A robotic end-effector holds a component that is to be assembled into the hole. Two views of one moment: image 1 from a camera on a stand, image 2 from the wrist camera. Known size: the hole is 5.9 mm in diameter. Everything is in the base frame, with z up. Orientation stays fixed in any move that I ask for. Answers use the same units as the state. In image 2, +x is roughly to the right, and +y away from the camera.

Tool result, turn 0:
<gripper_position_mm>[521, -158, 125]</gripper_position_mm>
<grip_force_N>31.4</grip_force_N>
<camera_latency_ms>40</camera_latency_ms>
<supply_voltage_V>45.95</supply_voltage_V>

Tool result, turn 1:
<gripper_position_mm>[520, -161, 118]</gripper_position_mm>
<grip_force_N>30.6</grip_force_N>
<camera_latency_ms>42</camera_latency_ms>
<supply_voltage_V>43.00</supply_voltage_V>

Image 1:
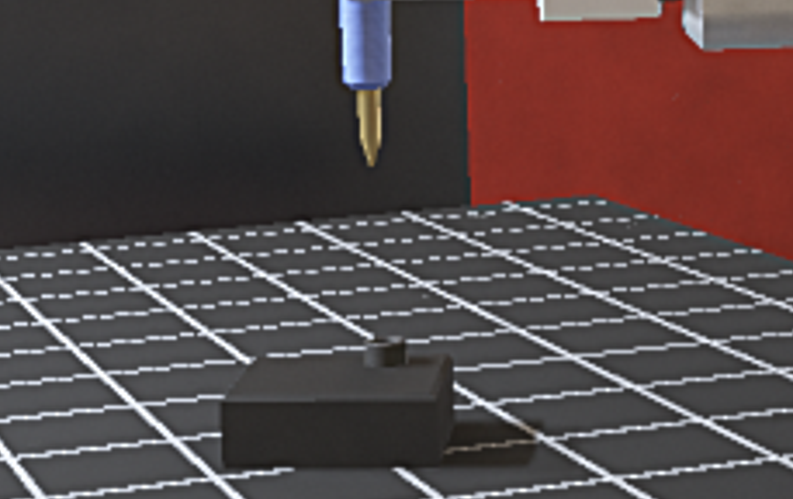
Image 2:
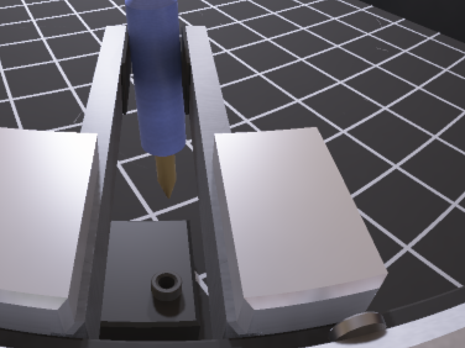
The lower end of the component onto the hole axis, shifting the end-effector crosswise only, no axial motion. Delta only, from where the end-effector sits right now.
[0, -2, 0]
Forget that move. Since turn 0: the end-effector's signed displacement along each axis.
[-1, -3, -7]
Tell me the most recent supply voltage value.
43.00 V
